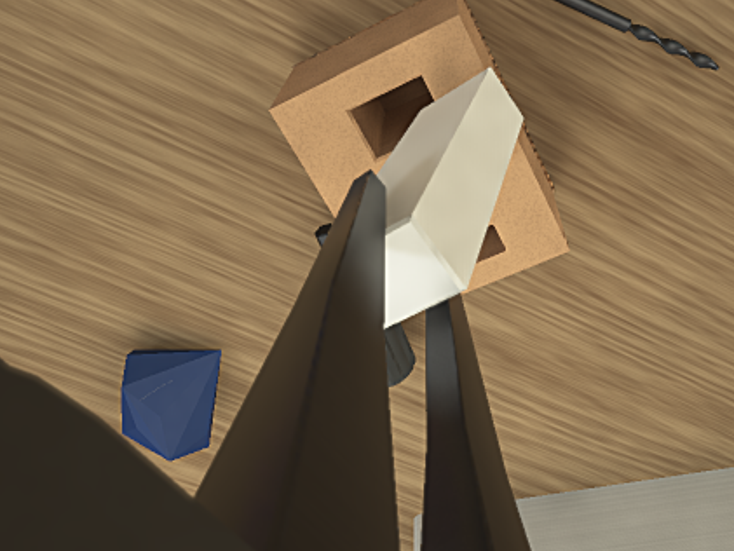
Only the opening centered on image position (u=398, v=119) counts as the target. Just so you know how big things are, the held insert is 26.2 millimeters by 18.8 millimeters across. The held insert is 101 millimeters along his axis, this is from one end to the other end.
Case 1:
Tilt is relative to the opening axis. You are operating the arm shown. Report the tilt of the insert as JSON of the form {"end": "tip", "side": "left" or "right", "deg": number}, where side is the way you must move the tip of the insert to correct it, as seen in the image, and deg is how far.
{"end": "tip", "side": "left", "deg": 12}

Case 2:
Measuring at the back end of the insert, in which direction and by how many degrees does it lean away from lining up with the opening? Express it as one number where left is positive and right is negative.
+12°

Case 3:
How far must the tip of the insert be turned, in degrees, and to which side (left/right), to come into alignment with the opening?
12 degrees, left

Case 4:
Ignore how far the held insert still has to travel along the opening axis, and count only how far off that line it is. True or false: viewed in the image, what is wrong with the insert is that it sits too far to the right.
True

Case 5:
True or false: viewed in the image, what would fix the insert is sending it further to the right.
False

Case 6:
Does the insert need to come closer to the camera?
No.

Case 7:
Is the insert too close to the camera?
Yes.

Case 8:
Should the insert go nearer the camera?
No

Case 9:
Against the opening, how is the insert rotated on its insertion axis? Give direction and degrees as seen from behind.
Anticlockwise 9°

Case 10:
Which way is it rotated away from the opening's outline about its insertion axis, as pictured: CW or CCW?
CCW
